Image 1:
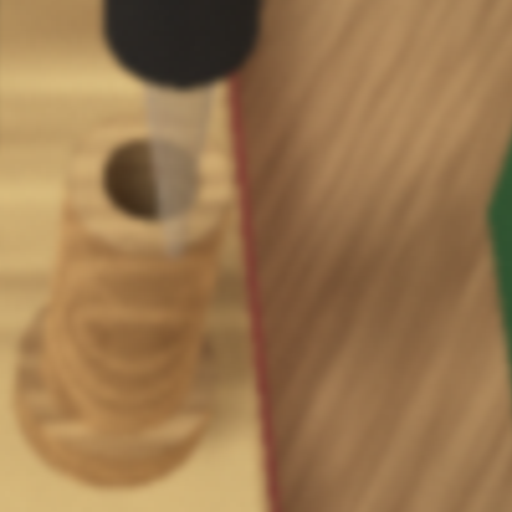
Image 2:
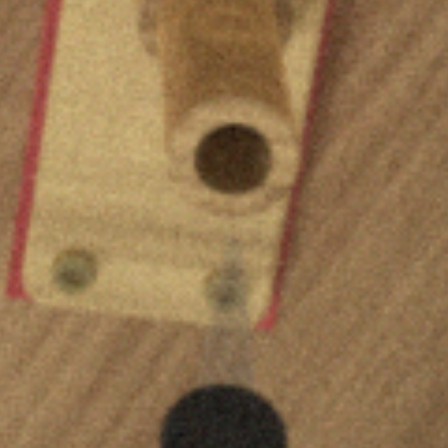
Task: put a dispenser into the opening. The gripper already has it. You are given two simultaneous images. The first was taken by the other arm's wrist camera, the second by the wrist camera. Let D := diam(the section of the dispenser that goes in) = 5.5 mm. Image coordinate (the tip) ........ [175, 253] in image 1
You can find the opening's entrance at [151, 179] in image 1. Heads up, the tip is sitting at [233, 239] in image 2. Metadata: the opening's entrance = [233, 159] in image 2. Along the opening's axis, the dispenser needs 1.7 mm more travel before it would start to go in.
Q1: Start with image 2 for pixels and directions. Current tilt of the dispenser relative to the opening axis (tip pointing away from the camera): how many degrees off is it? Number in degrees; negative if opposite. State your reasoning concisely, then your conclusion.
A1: If it were straight, the dispenser would be seen about 30° from end-on
It's seen about 30° from end-on
Its back end leans 30 - 30 = 0°
Final answer: 0

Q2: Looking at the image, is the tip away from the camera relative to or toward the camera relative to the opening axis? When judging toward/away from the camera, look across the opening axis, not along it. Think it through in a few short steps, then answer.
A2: Image 2: tip at [233, 239], opening at [233, 159]
Image 1: tip at [175, 253], opening at [151, 179]
Let g be the gap along the axis, d the offset away from image 2's camera, and s the offset to the right in image 2
s ≈ -0.9 mm
In image 2 it looks 7.1 mm out along the axis: 0.47 g + 0.88 d = 7.1
In image 1 it looks -4.9 mm out along the axis: 0.51 g - 0.76 d + 0.4 s = -4.9
Solving: g = 1.7 mm, d = 7.1 mm
Final answer: away

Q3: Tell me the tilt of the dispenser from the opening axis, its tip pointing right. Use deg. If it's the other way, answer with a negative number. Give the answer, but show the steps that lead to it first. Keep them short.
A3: Tip at [233, 239]
30 mm back along its center line: [224, 433]
If it were straight, that would be at [257, 434]
The difference has a component of 33.0 px left
At about 12.77 px/mm, that's 33.0 / 12.77 = 2.6 mm
Its back end leans asin(2.6 / 30) = 5° that way, so its tip points right
Final answer: 5
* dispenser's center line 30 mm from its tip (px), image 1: [180, 30]
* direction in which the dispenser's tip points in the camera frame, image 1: [0.14, 0.51, 0.85]
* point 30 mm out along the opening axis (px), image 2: [257, 342]
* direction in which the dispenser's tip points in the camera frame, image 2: [0.08, -0.29, 0.95]
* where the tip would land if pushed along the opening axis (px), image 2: [232, 229]
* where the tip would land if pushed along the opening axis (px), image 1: [172, 264]

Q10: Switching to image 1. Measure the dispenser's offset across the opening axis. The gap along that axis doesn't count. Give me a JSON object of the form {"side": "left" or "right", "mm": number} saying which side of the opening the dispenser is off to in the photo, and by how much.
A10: {"side": "right", "mm": 2.7}

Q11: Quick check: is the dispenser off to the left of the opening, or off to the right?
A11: It's off to the right.
